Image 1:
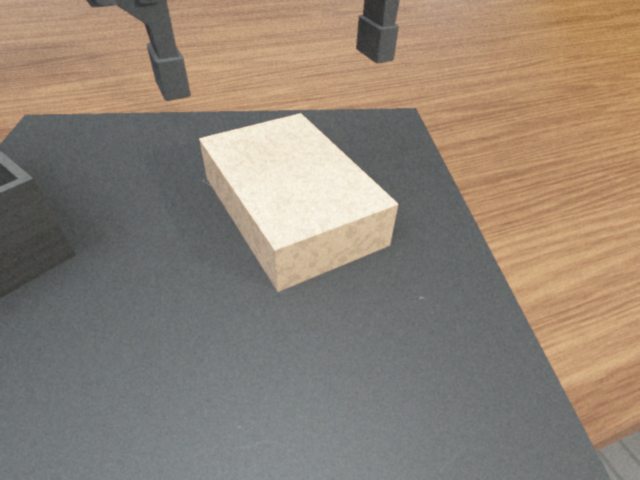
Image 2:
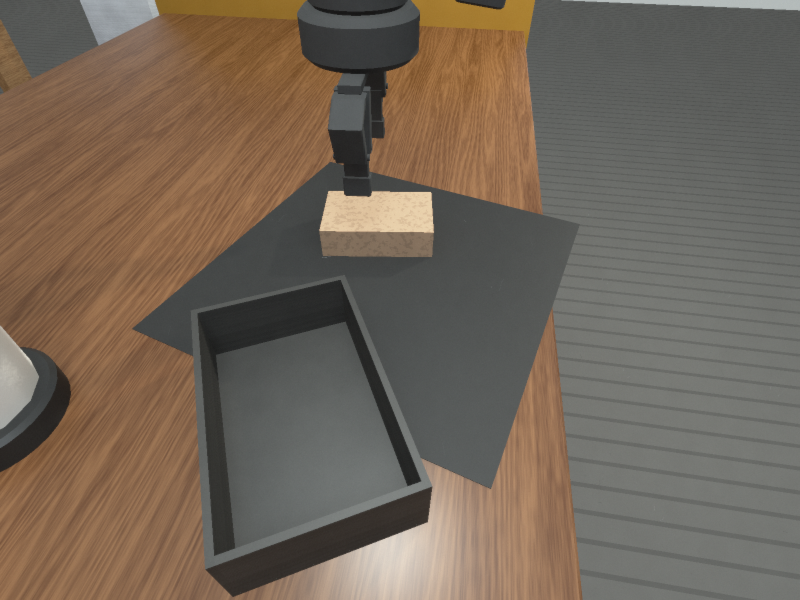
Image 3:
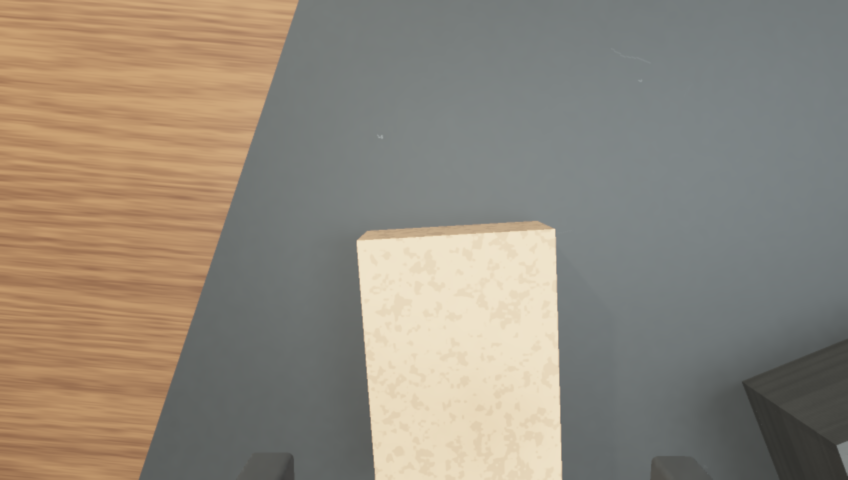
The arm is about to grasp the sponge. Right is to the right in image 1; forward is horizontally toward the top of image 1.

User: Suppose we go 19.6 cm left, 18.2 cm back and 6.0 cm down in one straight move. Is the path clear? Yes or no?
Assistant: No
